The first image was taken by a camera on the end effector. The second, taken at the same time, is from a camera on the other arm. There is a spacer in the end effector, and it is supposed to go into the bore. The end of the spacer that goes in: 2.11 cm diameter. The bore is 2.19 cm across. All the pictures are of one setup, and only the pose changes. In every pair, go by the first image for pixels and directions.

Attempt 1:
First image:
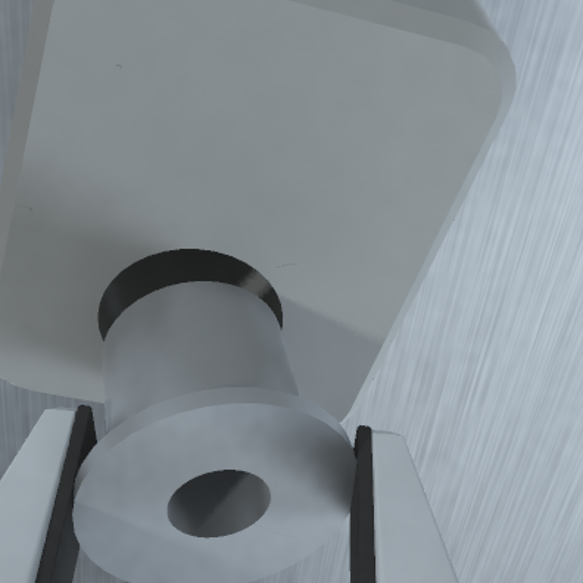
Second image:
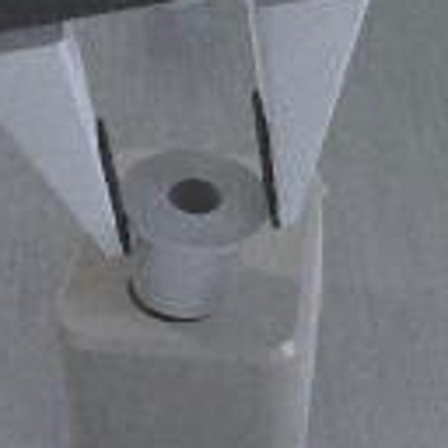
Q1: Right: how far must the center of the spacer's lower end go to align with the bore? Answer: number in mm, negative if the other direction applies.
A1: 0
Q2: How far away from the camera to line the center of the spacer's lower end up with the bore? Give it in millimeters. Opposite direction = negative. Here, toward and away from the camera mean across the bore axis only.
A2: -2
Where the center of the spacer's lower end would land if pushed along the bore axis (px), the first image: (193, 333)

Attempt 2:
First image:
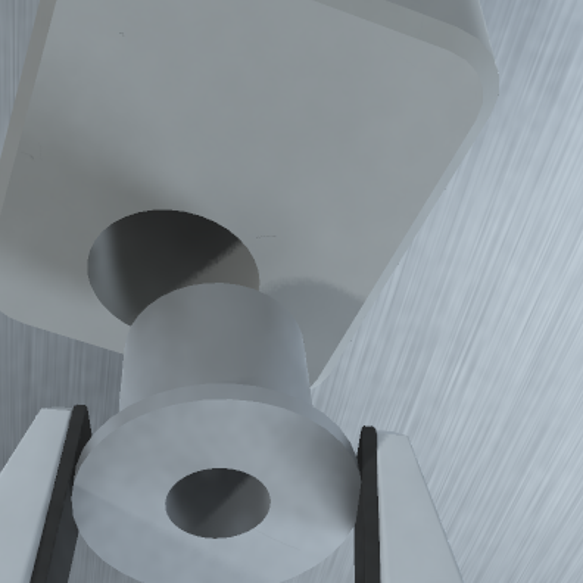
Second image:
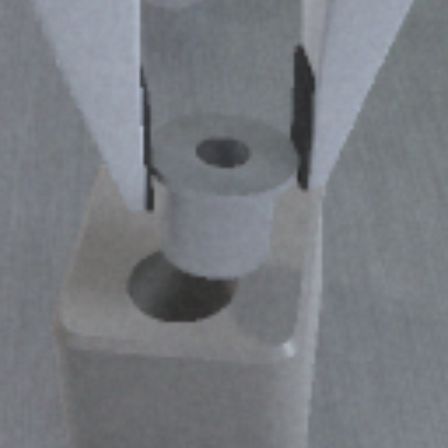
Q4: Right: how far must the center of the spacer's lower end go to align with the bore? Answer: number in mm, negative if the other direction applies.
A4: -7
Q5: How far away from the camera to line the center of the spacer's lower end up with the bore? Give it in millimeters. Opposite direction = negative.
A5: -1
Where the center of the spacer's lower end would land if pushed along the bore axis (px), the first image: (224, 291)
